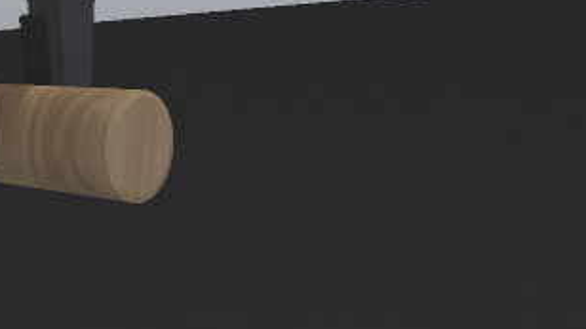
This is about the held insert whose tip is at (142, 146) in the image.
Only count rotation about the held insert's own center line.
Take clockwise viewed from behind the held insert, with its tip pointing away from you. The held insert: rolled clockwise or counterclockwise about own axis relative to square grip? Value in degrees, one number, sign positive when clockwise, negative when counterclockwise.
-10

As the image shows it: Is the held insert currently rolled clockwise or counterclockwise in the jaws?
Clockwise

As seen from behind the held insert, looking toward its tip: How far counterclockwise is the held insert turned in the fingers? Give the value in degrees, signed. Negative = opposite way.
10

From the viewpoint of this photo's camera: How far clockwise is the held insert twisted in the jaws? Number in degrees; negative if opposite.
10
